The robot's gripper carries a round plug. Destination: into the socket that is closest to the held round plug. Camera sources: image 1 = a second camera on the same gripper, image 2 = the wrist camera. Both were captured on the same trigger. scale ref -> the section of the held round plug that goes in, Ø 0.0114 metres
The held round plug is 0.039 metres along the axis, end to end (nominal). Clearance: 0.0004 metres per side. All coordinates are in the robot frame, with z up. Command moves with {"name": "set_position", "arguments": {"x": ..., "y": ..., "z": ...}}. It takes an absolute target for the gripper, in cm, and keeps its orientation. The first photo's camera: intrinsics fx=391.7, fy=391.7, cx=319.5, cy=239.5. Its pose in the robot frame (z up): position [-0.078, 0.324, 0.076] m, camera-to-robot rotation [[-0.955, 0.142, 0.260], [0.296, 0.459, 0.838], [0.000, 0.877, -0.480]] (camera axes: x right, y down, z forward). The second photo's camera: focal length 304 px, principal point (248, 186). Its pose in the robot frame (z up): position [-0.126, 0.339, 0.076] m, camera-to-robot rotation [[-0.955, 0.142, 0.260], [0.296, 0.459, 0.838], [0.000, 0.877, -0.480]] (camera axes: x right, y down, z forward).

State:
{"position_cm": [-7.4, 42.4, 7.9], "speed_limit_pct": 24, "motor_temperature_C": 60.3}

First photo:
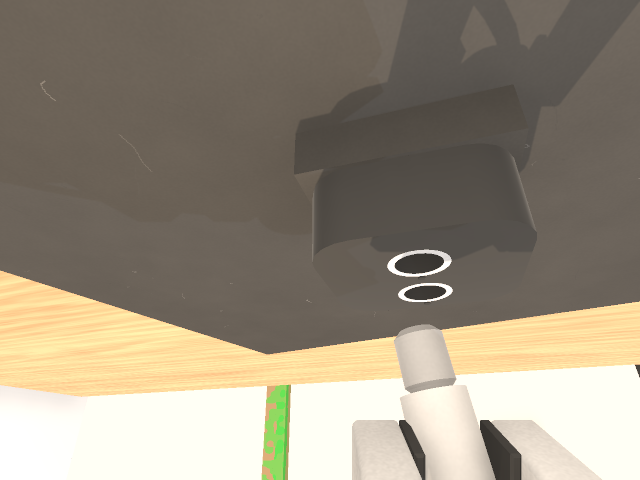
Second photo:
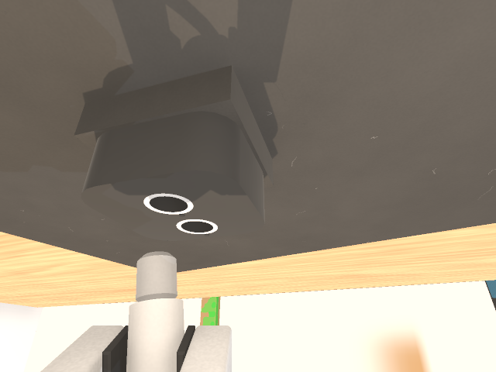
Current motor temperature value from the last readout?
60.3 C
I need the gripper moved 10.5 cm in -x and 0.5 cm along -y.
{"name": "set_position", "arguments": {"x": -17.9, "y": 41.9, "z": 7.9}}
